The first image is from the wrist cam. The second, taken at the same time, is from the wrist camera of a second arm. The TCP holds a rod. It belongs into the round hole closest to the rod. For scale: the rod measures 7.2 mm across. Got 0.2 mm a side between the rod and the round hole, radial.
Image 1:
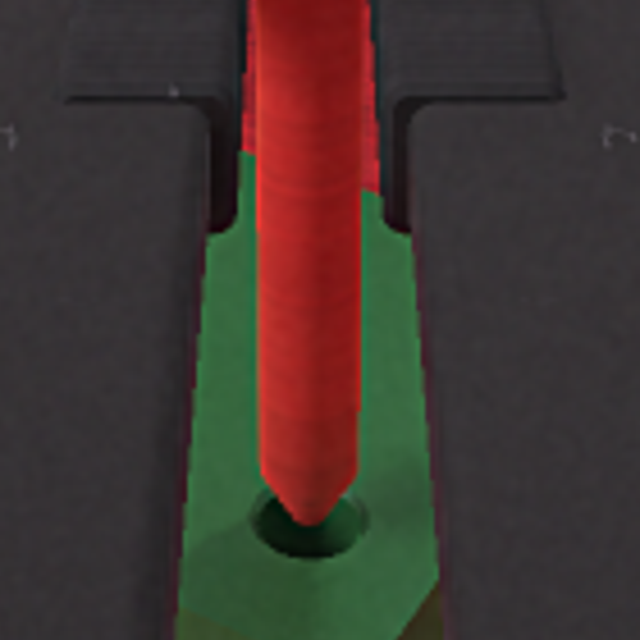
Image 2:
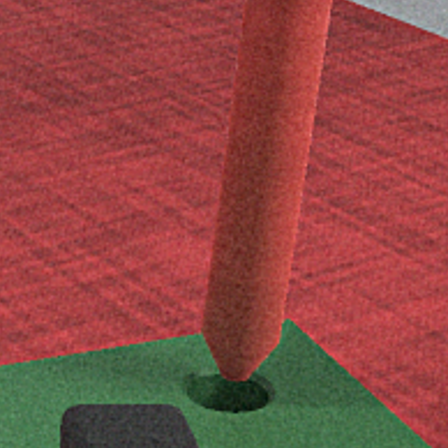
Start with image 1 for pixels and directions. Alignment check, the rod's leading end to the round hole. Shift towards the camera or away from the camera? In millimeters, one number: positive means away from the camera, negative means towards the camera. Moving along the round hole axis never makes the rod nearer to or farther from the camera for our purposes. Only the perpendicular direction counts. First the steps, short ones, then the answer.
Image 1: leading end at (309, 512), round hole at (309, 517)
Image 2: leading end at (234, 374), round hole at (228, 389)
Let g be the gap along the axis, d the offset away from image 1's camera, and s the offset to the right in image 1
s ≈ 0.0 mm
In image 1 it looks 0.3 mm out along the axis: 0.77 g + 0.64 d = 0.3
In image 2 it looks 1.4 mm out along the axis: 0.87 g - 0.42 d + 0.27 s = 1.4
Solving: g = 1.2 mm, d = -0.9 mm
=> 0.9

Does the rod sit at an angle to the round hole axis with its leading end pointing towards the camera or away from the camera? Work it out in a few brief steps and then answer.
If it were straight, the rod would be seen about 51° from end-on
It's seen about 48° from end-on
Its upper end leans 51 - 48 = 3° towards the camera, so its leading end points away from the camera
=> away

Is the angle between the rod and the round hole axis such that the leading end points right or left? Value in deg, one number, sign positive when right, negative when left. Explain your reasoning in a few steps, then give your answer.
Leading end at (309, 512)
30 mm back along its center line: (309, 152)
If it were straight, that would be at (322, 143)
The difference has a component of 12.5 px left
At about 14.71 px/mm, that's 12.5 / 14.71 = 0.8 mm
Its upper end leans asin(0.8 / 30) = 2° that way, so its leading end points right
=> 2
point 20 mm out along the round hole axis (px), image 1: (317, 278)
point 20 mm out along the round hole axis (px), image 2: (245, 194)
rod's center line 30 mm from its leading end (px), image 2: (277, 73)
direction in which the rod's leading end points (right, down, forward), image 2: [-0.02, 0.89, 0.45]
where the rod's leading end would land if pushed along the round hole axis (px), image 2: (233, 385)
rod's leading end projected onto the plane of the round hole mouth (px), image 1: (309, 525)

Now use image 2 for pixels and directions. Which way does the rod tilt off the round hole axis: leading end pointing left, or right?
left

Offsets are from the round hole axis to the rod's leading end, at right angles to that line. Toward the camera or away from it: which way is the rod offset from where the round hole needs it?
Away

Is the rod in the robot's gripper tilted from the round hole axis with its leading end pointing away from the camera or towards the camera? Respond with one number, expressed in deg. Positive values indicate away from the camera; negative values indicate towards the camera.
-1
